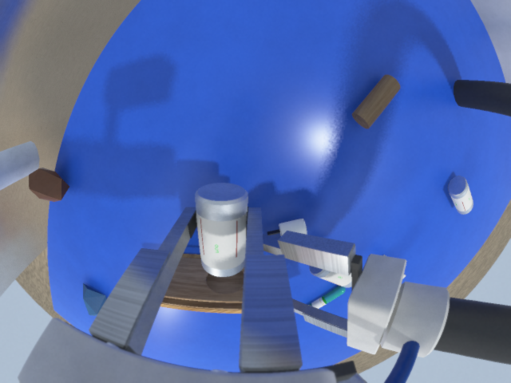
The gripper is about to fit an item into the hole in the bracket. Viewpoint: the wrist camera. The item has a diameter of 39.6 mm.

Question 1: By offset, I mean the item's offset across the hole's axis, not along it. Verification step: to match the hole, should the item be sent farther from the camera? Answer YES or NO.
YES

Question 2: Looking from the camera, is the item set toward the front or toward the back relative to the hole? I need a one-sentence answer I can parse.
It is set toward the front.

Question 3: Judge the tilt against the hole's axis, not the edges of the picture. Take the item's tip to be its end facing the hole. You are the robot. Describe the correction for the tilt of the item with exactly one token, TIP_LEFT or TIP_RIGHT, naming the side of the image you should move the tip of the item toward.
TIP_RIGHT

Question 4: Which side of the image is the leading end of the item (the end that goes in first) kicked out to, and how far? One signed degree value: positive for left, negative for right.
3°

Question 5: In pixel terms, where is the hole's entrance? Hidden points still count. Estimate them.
[225, 277]

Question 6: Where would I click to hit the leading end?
[223, 262]

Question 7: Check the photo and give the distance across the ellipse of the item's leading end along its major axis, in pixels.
39

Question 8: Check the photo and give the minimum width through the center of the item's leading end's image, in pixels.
26

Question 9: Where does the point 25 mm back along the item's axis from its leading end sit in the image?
[222, 241]

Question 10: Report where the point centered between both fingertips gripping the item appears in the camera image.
[223, 213]

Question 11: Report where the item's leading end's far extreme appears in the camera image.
[221, 250]

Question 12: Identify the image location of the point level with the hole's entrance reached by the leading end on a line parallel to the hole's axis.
[226, 287]
